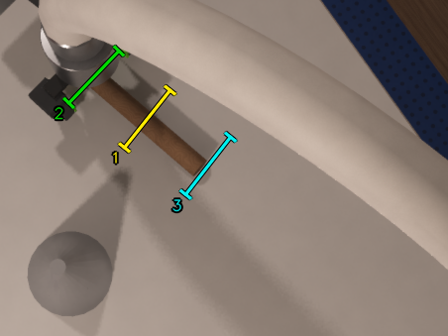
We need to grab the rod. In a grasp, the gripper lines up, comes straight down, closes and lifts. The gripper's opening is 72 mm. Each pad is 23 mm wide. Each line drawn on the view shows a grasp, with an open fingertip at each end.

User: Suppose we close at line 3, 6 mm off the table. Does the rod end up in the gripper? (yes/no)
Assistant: yes
